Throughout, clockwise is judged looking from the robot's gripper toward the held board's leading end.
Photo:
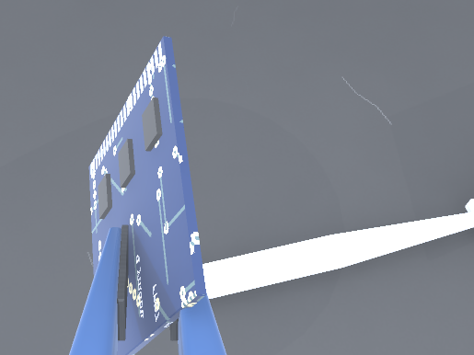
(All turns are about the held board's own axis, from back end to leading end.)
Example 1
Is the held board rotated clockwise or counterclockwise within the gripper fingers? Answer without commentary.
clockwise
